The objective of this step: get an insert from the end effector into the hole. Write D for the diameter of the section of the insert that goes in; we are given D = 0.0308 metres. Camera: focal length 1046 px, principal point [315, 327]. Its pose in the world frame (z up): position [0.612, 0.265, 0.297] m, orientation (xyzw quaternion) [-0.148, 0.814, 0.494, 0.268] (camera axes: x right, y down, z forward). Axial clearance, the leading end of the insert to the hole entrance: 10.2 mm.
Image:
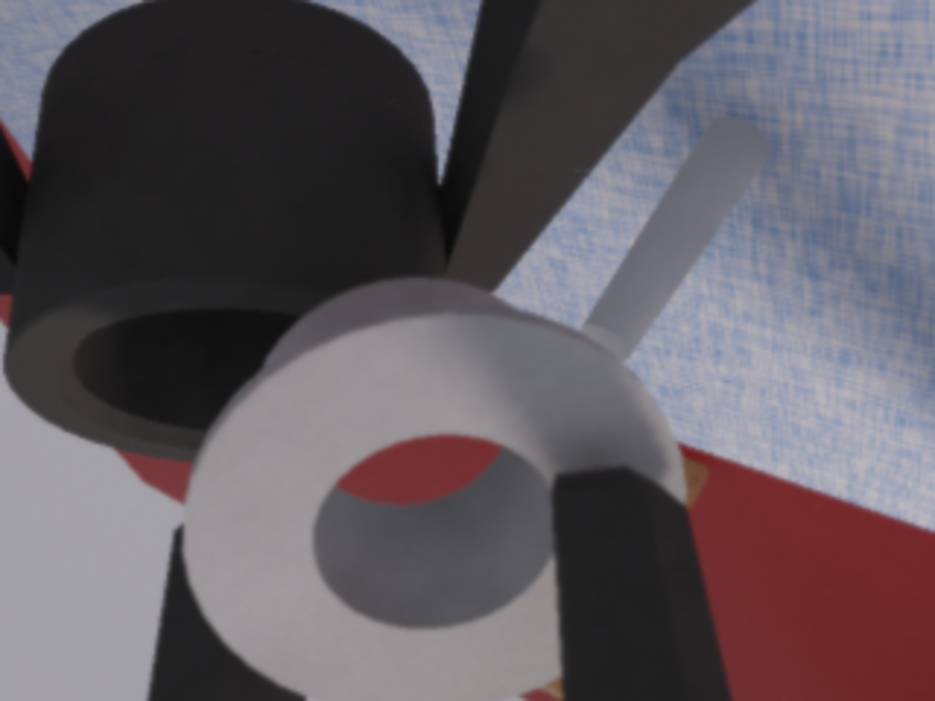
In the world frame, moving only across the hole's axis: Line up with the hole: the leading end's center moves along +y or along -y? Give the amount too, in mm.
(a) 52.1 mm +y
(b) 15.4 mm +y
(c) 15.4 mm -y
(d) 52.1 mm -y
b

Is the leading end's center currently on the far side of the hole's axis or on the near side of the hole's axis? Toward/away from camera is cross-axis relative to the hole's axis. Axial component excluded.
near side

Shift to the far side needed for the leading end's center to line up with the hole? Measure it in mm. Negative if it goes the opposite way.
15.9

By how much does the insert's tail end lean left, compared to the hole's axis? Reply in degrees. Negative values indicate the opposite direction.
-3

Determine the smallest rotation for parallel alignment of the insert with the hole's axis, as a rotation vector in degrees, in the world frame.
[-28, 4, -20]

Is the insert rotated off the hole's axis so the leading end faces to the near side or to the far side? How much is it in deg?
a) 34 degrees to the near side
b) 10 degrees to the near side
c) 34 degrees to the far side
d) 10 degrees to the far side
c

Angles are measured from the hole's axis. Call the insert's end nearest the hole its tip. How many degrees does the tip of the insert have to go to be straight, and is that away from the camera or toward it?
34°, toward the camera

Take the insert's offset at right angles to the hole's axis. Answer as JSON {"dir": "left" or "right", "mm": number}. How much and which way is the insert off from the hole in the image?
{"dir": "right", "mm": 18.6}

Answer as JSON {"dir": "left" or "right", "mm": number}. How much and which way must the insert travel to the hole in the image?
{"dir": "left", "mm": 18.6}

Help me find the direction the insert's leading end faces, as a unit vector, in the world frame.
[0.54, 0.55, -0.63]
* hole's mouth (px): [231, 390]
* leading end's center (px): [407, 420]
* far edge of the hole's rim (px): [240, 446]
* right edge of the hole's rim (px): [387, 389]
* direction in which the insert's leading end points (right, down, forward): [-0.06, -0.47, 0.88]
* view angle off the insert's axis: 34 degrees
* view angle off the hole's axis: 66 degrees
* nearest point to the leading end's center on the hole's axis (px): [228, 475]
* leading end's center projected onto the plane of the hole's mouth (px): [402, 326]
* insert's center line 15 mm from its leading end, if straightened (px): [415, 573]
